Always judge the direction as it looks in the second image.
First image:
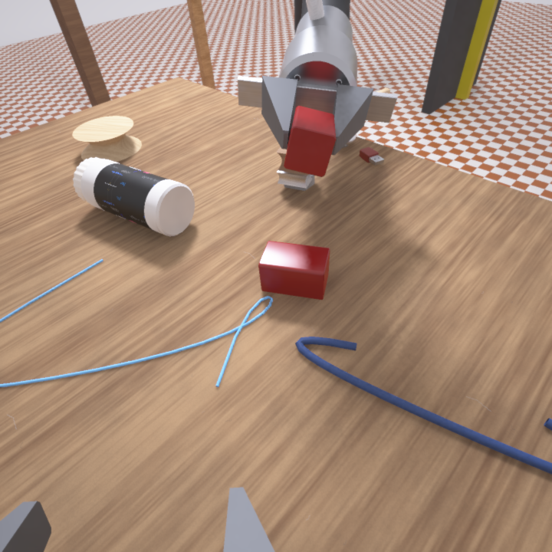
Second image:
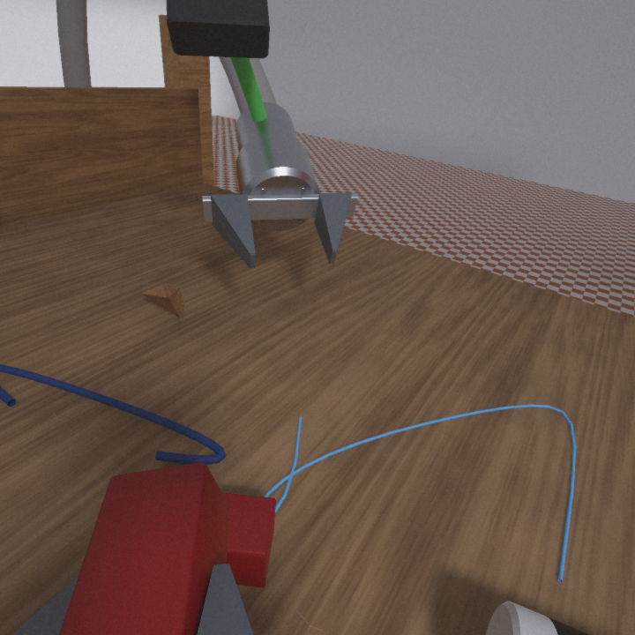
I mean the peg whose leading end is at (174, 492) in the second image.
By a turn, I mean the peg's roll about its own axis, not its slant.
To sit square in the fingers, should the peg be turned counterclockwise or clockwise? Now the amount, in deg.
6.9° clockwise
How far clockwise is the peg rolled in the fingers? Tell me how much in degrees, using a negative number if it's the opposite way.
-6.9
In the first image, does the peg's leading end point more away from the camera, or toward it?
Toward
